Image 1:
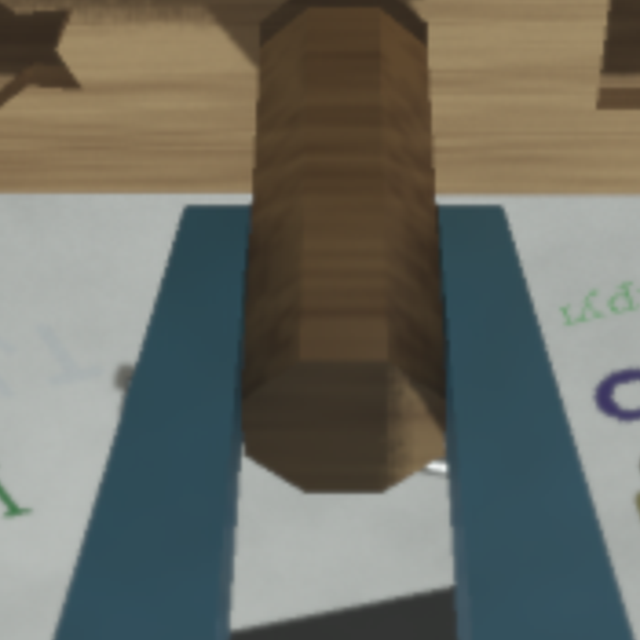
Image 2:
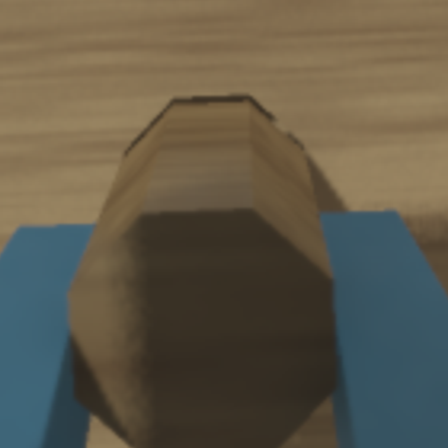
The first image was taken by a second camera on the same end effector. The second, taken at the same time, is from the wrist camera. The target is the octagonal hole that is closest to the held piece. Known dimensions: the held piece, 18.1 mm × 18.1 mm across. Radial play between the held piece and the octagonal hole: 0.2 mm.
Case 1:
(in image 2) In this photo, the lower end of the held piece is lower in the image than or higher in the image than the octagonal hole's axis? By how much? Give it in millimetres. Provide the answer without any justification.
0.0 mm
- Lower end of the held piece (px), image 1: [343, 74]
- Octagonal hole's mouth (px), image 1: [343, 50]
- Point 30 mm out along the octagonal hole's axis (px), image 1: [343, 239]
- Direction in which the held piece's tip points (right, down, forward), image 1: [0.00, -0.68, 0.73]
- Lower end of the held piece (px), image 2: [215, 193]
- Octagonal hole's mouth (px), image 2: [215, 185]
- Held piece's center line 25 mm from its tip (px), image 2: [210, 252]
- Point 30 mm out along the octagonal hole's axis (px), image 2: [210, 254]
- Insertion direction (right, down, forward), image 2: [-0.01, -0.15, 0.99]
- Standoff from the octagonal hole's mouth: 4.2 mm
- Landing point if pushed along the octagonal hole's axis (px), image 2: [215, 185]
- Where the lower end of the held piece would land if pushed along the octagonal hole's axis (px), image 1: [343, 50]
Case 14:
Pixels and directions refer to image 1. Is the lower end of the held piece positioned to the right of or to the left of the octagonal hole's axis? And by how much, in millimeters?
0.0 mm
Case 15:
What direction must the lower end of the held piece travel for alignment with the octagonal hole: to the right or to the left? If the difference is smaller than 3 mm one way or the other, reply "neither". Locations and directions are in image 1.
neither
